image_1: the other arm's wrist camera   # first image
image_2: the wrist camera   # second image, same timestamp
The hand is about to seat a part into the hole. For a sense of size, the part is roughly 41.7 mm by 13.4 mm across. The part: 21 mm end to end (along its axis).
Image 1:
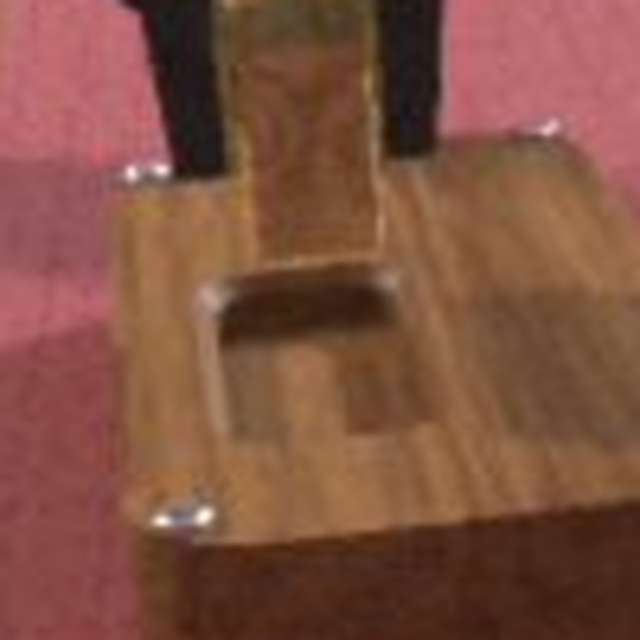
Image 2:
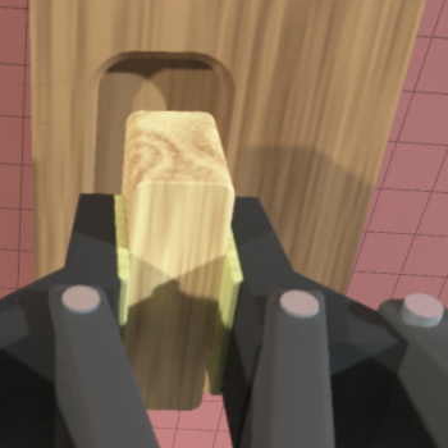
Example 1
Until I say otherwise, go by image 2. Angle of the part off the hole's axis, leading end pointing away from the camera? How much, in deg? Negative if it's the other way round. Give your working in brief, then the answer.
Leading end at (160, 228)
20 mm back along its center line: (169, 302)
If it were straight, that would be at (170, 302)
The difference has a component of 0.1 px toward the camera
At about 5.38 px/mm, that's 0.1 / 5.38 = 0.0 mm
Its tail end leans asin(0.0 / 20) = 0° that way
=> 0
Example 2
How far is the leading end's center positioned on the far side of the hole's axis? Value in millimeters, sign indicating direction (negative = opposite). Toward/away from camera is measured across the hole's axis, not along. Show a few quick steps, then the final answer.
Image 2: leading end at (160, 228), hole at (152, 193)
Image 1: leading end at (303, 194), hole at (317, 345)
Let g be the gap along the axis, d the offset away from image 2's camera, and s the offset to the right in image 2
s ≈ 0.6 mm
In image 2 it looks 5.8 mm out along the axis: 0.51 g + 0.86 d = 5.8
In image 1 it looks 16.2 mm out along the axis: 0.94 g - 0.34 d + 0.08 s = 16.2
Solving: g = 16.2 mm, d = -2.8 mm
=> -2.8
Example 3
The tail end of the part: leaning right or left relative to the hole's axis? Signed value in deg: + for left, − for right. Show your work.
Leading end at (160, 228)
20 mm back along its center line: (169, 302)
If it were straight, that would be at (170, 302)
The difference has a component of 0.2 px left
At about 6.91 px/mm, that's 0.2 / 6.91 = 0.0 mm
Its tail end leans asin(0.0 / 20) = 0° that way
=> 0
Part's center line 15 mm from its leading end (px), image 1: (290, 58)
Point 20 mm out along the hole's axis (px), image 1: (301, 168)
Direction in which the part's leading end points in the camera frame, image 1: [0.10, 0.97, 0.22]
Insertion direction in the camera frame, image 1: [0.10, 0.97, 0.22]
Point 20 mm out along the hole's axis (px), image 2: (159, 256)
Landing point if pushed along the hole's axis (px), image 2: (153, 179)
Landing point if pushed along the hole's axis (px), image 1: (316, 336)
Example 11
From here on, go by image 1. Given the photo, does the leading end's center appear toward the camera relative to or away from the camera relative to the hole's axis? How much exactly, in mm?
Away, 3.0 mm
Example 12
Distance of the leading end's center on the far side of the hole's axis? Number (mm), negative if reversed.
3.0
